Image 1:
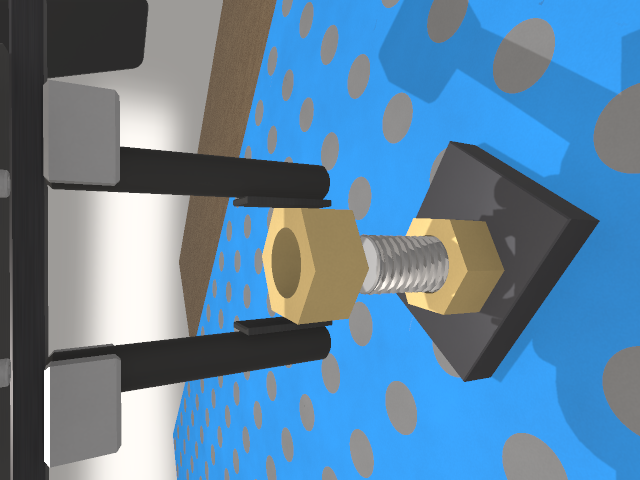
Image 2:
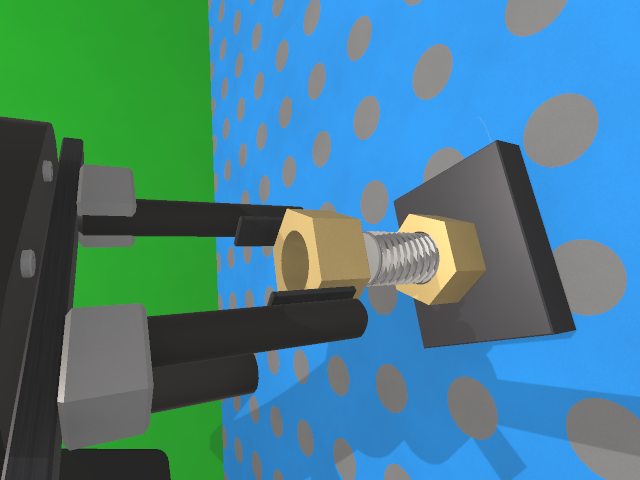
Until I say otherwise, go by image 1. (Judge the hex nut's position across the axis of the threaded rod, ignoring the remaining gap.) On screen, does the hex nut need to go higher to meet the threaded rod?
No
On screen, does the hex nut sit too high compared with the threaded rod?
Yes
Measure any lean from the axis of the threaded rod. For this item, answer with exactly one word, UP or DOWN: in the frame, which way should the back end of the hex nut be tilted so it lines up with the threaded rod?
UP
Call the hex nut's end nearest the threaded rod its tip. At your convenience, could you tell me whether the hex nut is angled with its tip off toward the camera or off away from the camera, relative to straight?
Away
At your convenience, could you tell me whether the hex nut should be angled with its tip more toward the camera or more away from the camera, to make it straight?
Toward
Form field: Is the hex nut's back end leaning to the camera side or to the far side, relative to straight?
The back end leans 2° to the camera side.
